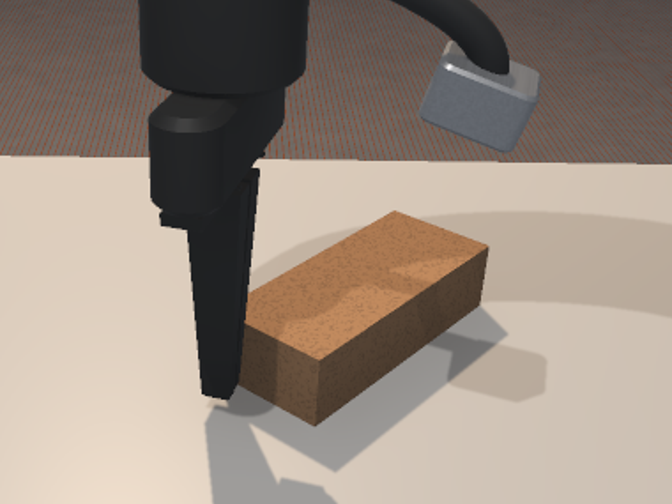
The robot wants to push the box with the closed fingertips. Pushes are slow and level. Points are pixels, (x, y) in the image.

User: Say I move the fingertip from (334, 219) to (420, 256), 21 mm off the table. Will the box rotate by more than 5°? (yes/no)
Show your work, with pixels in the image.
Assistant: In the image, it goes mostly right.
The center of mass is at (358, 307).
The push's line passes above the center of mass.
Pushing right, above the center of mass, turns it clockwise.
Answer: yes
